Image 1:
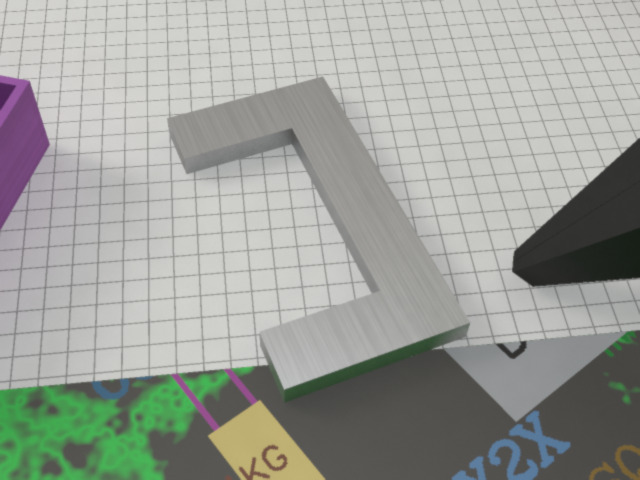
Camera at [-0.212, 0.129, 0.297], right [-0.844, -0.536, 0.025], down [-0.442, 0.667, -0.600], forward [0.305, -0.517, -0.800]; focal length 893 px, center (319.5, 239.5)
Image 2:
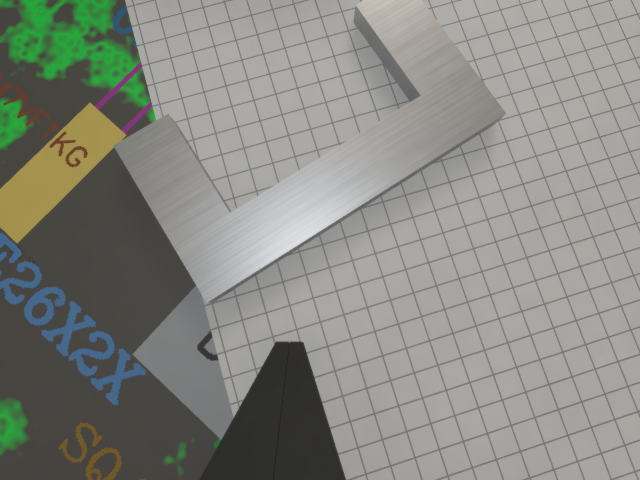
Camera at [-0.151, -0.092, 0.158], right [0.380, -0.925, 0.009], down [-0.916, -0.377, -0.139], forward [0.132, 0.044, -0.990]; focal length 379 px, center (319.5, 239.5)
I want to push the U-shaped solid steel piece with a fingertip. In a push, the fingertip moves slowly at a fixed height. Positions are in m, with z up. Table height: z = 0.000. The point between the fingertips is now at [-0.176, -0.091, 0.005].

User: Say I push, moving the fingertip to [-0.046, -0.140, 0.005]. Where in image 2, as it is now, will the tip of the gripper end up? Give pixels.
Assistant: [510, 107]

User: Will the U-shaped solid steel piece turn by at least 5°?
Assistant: No.
